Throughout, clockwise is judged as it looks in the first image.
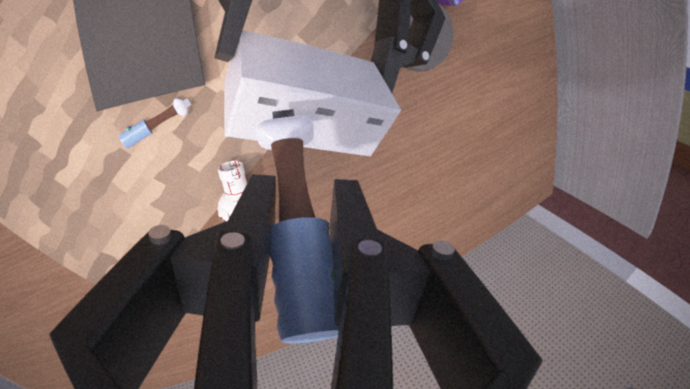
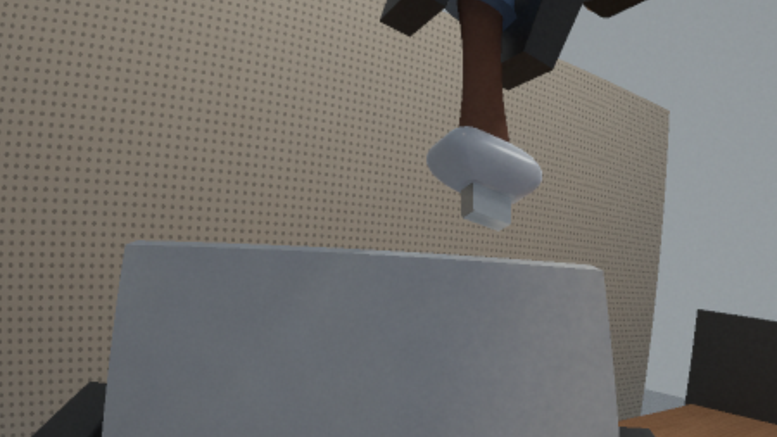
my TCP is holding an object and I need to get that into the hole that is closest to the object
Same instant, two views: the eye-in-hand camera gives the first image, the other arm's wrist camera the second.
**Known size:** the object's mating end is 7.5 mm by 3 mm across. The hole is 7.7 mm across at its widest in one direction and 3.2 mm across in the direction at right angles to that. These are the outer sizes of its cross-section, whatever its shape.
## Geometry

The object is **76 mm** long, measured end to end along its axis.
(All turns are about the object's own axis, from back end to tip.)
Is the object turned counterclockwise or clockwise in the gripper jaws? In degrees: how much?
5° counterclockwise
